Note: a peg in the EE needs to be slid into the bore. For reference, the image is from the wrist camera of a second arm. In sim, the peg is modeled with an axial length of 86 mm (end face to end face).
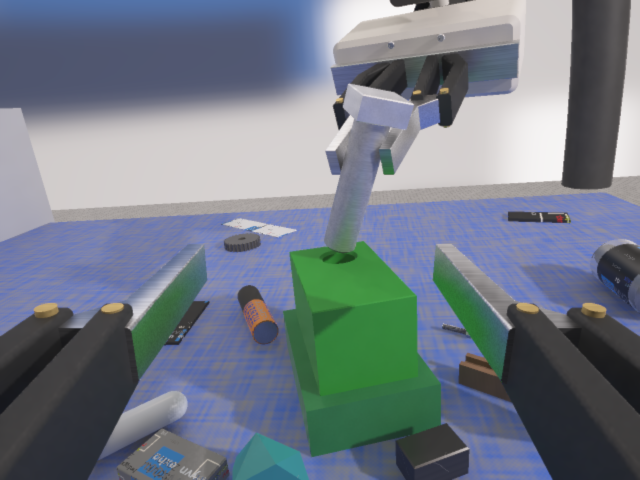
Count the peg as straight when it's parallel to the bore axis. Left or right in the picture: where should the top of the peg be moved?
Left
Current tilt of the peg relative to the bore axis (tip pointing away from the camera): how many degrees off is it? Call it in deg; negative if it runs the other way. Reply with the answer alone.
10
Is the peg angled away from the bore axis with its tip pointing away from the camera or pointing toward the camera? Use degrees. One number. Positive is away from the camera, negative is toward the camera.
10
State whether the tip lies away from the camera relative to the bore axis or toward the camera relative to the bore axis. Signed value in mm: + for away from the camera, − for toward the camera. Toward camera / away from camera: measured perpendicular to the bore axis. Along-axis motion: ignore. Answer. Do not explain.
0.9
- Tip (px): [338, 246]
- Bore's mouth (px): [338, 256]
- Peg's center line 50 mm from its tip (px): [360, 164]
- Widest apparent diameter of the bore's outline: 33 px
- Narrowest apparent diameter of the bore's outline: 12 px
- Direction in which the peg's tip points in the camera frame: [-0.21, 0.86, 0.47]
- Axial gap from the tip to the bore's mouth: 5.8 mm
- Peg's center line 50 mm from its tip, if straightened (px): [332, 159]
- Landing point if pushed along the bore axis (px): [339, 255]
